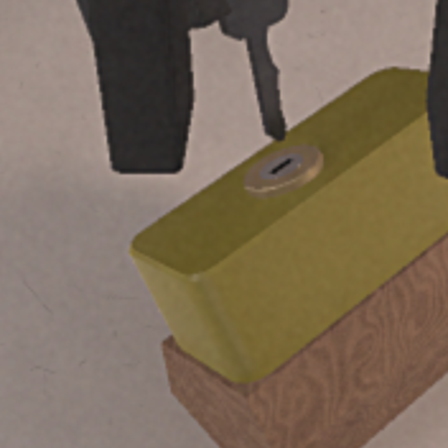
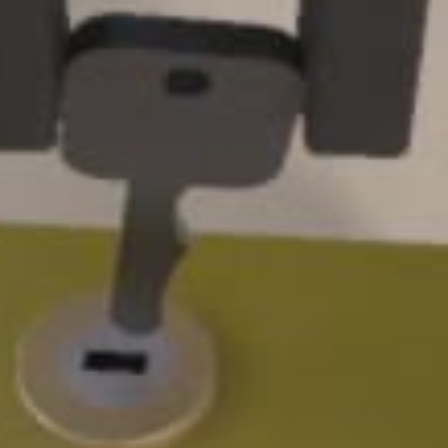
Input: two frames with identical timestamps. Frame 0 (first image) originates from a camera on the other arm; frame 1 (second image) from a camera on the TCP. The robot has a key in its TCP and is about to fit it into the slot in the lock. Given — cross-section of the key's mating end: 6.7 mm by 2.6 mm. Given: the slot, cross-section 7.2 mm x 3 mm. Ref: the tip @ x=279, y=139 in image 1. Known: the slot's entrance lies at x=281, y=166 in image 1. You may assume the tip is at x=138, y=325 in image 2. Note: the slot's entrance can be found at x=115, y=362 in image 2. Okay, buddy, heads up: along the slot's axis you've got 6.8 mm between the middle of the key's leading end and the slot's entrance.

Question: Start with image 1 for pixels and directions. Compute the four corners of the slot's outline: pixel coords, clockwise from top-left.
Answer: x=268, y=172, x=288, y=158, x=294, y=160, x=274, y=174
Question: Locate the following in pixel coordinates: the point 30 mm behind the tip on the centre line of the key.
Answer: x=258, y=35
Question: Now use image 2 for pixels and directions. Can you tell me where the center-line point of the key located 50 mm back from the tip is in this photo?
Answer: x=190, y=45
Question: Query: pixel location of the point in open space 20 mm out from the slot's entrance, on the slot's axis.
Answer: x=110, y=244
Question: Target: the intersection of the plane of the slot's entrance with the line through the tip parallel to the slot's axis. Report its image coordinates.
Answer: x=139, y=362
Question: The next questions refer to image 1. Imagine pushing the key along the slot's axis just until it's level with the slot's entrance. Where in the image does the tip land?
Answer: x=288, y=161
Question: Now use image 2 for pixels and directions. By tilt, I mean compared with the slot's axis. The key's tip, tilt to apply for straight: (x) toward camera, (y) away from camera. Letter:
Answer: x
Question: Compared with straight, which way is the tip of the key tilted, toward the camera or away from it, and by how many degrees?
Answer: Away from the camera, 11.8°
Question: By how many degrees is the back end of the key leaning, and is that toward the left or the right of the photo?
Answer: 5.2°, toward the right.
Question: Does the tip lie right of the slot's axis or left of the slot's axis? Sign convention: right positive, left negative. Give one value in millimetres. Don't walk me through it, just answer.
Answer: 2.7
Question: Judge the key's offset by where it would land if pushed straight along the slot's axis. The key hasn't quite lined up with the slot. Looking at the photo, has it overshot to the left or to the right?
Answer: It has overshot to the right.
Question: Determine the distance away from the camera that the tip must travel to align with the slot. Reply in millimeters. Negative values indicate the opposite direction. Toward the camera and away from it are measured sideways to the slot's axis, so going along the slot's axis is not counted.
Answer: 0.2
